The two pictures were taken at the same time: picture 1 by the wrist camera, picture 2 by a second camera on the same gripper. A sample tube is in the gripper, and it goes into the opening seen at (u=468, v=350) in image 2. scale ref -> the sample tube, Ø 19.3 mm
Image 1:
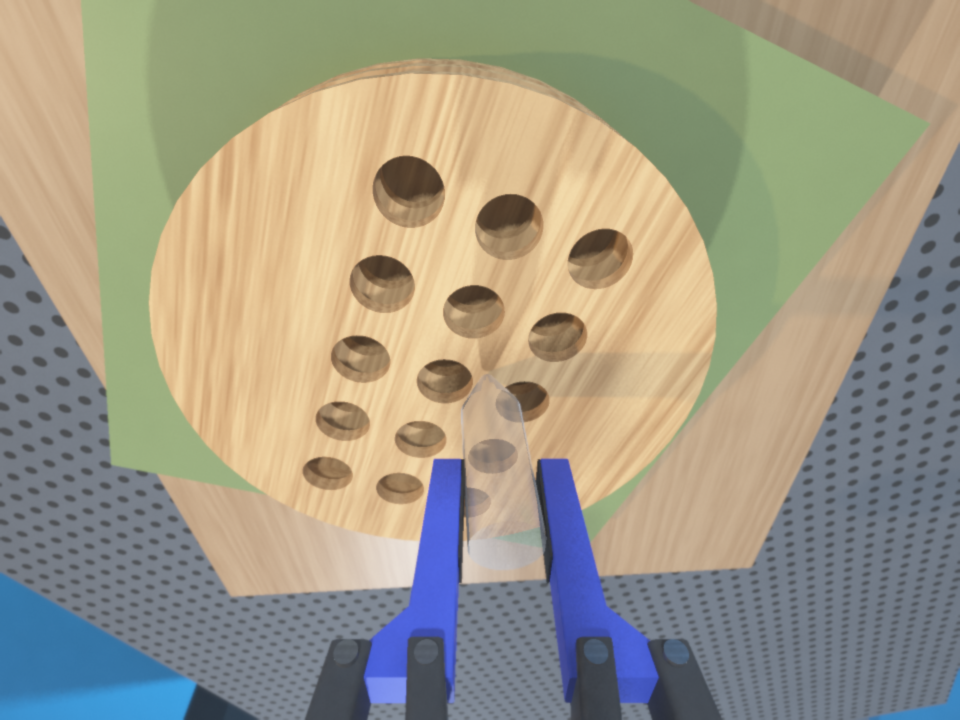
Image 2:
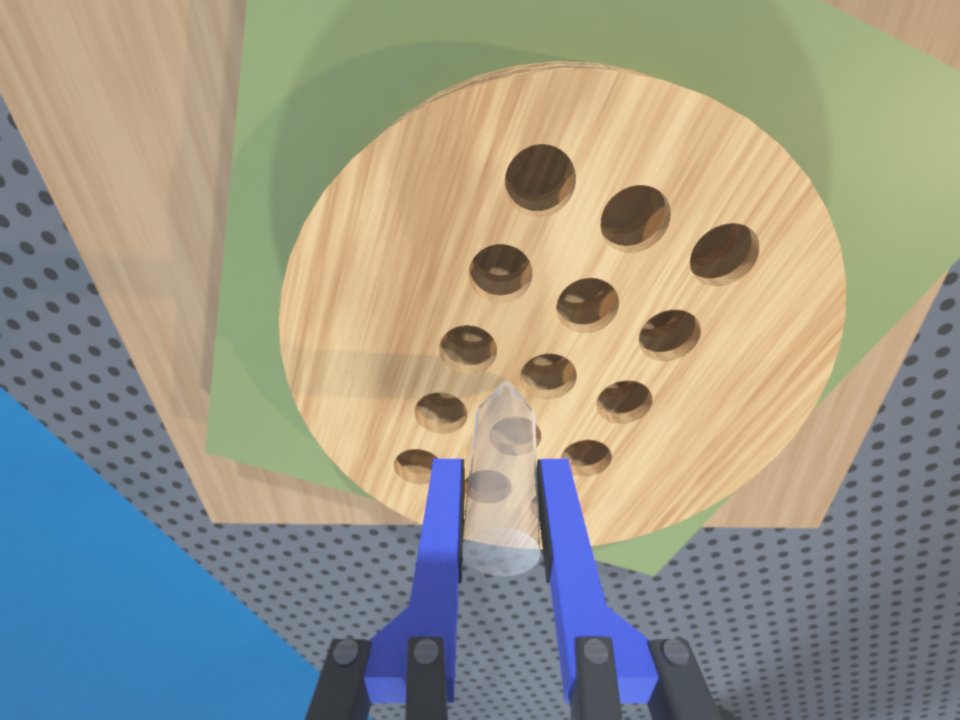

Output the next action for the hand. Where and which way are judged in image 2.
Shift the sample tube 13.8 mm left and 12.7 mm to the near side. Then push it straight in.
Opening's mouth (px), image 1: (522, 402)
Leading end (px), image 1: (486, 379)
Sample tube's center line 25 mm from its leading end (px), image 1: (492, 428)
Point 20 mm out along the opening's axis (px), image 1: (528, 441)
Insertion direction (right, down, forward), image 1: [-0.04, -0.59, 0.81]
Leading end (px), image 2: (506, 386)
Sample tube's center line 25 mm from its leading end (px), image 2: (504, 435)
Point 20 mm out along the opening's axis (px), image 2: (464, 385)
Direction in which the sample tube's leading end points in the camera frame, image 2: [0.06, -0.56, 0.82]
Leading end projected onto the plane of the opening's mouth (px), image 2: (506, 382)
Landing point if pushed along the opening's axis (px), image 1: (486, 375)
